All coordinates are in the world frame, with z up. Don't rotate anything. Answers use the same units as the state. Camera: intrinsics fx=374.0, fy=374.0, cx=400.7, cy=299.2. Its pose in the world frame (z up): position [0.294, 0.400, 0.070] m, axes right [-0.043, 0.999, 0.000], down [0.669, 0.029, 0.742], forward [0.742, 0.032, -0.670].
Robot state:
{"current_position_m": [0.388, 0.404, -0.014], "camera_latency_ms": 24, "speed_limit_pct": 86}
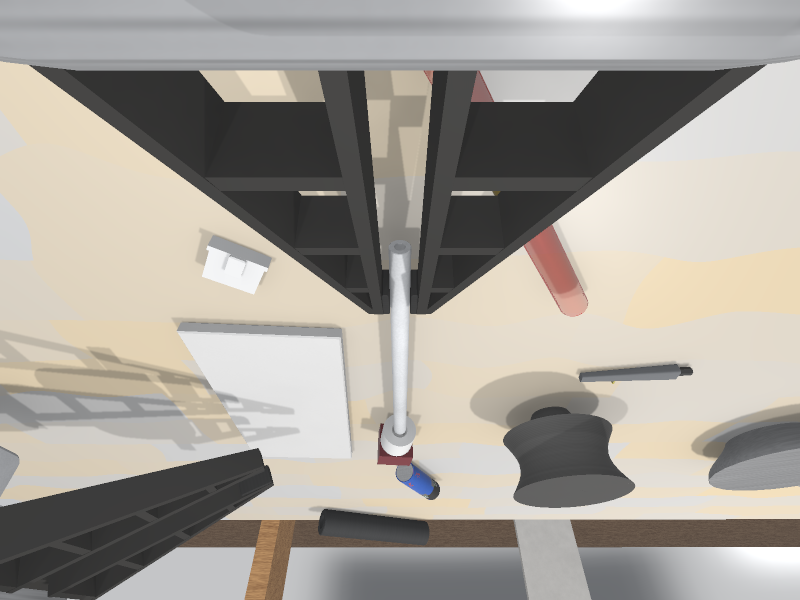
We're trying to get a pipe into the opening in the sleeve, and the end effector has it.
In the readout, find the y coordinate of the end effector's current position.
0.404

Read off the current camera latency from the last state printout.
24 ms

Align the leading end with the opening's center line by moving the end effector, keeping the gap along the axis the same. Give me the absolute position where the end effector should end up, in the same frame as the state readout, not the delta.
[0.388, 0.404, -0.014]
